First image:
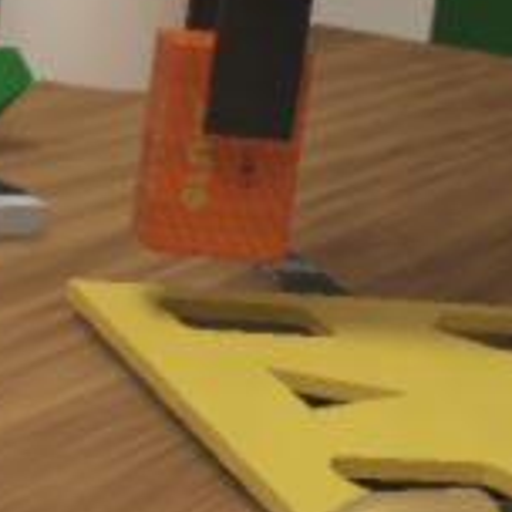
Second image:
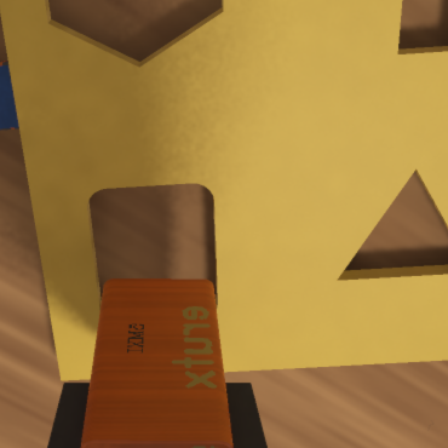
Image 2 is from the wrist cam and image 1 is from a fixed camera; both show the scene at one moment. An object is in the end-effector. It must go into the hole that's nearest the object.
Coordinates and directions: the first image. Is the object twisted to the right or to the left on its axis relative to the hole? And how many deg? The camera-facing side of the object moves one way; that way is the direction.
4° left
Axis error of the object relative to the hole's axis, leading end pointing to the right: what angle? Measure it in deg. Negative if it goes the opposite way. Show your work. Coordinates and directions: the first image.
Leading end at [206, 246]
20 mm back along its center line: [217, 162]
If it were straight, that would be at [217, 162]
The difference has a component of 0.7 px to the right
At about 4.31 px/mm, that's 0.7 / 4.31 = 0.2 mm
Its rear end leans asin(0.2 / 20) = 1° that way, so its leading end points to the left
Answer: -1
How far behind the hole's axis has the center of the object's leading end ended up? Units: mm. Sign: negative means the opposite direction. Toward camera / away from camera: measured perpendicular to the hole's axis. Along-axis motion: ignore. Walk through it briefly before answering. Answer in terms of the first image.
The first image: leading end at [206, 246], hole at [245, 317]
The second image: leading end at [158, 339], hole at [154, 257]
Let g be the gap along the axis, d the offset away from the first image's camera, and s the offset to the right in the first image
s ≈ -11.4 mm
In the first image it looks 15.1 mm out along the axis: 0.97 g + 0.22 d = 15.1
In the second image it looks 1.0 mm across the axis (right is positive): -0.97 d + 0.24 s = 1.0
Solving: g = 16.4 mm, d = -3.9 mm
Answer: -3.9
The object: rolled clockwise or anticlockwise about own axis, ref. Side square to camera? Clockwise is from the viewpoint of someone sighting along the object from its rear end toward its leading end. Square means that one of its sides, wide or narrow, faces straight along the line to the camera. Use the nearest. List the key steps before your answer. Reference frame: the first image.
Across its leading end, its midline runs from [137, 240] to [273, 252]
Square to the camera, that would run from [136, 236] to [275, 256]
So it's rolled about 14° anticlockwise
Answer: Anticlockwise
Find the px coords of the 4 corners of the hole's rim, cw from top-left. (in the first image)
[151, 297], [302, 306], [342, 338], [185, 329]
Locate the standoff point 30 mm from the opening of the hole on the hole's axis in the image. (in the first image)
[262, 193]
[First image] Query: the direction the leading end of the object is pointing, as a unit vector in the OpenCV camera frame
[-0.13, 0.98, 0.17]
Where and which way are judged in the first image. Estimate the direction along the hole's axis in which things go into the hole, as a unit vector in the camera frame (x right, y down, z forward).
[-0.13, 0.97, 0.18]
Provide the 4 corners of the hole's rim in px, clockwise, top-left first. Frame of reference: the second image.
[84, 189], [213, 181], [218, 318], [101, 325]
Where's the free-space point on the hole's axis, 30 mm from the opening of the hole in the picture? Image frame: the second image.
[154, 332]
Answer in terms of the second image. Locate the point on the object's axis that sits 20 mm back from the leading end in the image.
[158, 398]
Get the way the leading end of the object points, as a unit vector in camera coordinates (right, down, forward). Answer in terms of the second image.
[0.01, -0.44, 0.90]
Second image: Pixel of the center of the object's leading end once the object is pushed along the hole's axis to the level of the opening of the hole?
[158, 298]
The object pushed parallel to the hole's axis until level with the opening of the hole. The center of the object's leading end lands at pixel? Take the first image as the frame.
[197, 314]
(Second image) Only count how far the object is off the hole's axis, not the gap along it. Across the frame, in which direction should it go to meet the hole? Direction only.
left
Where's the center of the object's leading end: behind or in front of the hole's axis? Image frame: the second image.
Behind
